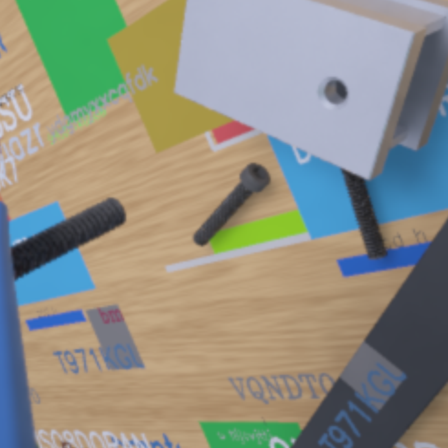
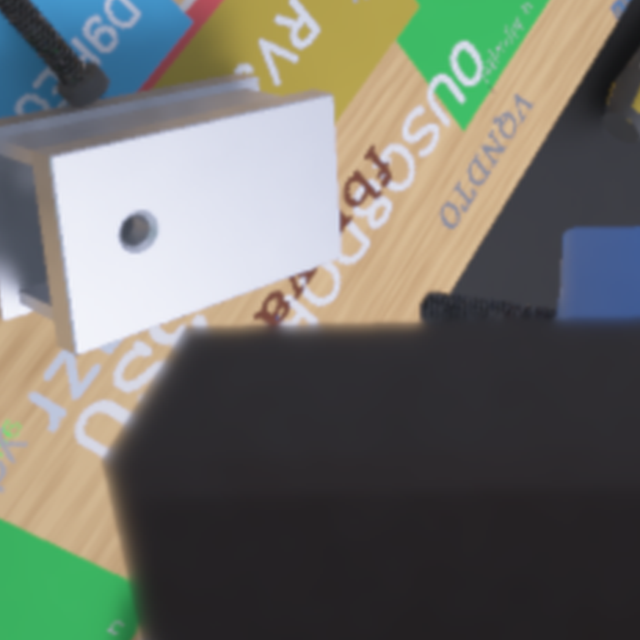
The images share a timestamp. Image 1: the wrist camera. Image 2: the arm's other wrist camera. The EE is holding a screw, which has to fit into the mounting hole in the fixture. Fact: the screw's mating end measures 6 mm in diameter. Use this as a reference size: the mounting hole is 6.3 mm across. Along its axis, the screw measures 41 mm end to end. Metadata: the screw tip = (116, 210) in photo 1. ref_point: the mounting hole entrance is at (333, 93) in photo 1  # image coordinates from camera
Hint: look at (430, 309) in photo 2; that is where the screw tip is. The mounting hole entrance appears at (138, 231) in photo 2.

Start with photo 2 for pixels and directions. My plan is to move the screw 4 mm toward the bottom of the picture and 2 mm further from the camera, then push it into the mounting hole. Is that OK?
Not yet. Tilt the screw's rear end 8° toward the bottom of the picture, pivoting on its tip. Then make that move, and push it straight in.

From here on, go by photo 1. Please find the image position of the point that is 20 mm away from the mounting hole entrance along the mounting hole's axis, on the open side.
(287, 115)

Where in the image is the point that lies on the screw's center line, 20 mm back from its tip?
(30, 254)

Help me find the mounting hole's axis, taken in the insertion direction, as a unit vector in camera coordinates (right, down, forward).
[0.72, -0.33, 0.61]

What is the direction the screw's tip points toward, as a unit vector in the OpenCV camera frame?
[0.78, -0.38, 0.50]

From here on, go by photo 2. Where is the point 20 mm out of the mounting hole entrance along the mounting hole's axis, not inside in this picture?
(203, 256)

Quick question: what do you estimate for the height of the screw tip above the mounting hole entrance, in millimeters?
75 mm

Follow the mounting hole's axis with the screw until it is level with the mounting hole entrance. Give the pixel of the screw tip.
(141, 207)

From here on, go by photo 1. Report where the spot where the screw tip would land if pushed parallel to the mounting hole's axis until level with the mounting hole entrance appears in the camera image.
(325, 108)
